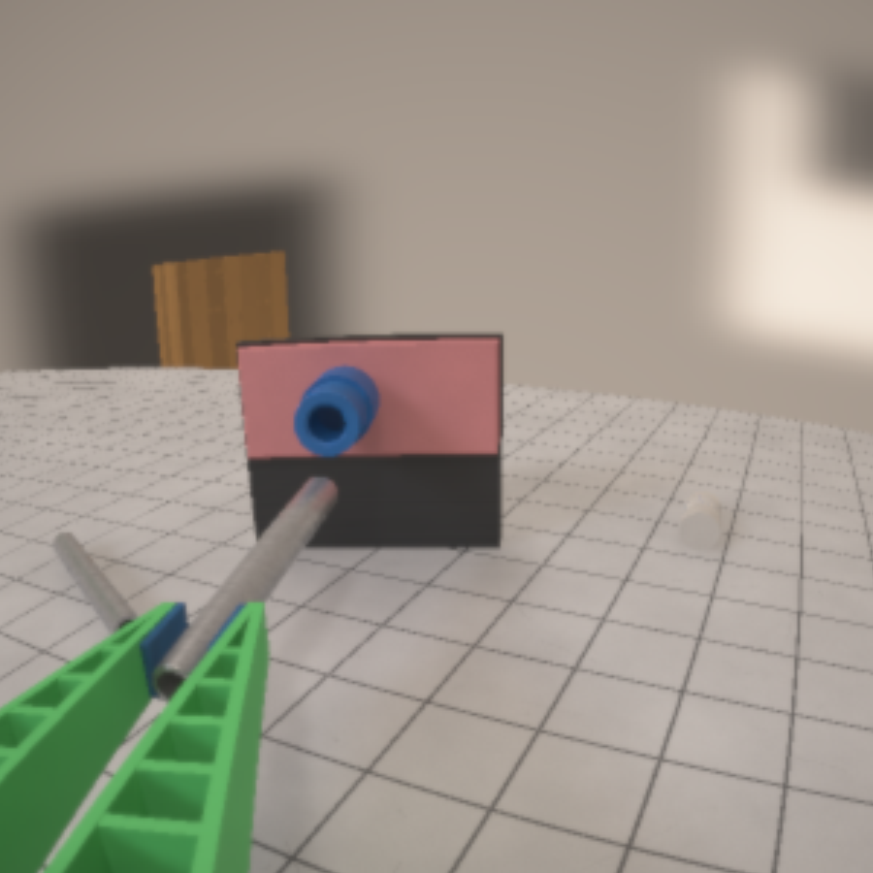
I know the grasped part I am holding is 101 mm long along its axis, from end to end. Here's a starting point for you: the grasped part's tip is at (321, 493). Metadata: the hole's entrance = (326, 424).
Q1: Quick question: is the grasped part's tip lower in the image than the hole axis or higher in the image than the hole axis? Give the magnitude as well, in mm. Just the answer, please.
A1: lower, 18 mm

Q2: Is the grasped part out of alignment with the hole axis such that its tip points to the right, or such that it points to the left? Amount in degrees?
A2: right, 7.3 deg

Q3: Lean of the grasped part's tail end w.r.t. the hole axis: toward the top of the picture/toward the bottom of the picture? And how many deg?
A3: down, 3.4 deg

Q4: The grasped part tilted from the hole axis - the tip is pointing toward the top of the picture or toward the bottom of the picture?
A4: up

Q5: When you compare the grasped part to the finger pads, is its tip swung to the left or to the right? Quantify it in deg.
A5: right, 7.3 deg

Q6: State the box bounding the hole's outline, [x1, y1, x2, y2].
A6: [307, 406, 345, 442]

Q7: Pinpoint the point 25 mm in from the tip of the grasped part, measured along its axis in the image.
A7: (294, 527)

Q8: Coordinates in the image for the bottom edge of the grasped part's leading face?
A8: (322, 509)

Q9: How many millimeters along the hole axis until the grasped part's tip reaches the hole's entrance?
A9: Hard to tell at this size: roughly 0 to 26 mm. A closer look would settle it.

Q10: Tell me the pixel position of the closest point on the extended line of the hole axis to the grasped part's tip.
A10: (316, 437)

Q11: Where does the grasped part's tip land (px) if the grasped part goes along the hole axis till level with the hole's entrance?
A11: (330, 476)
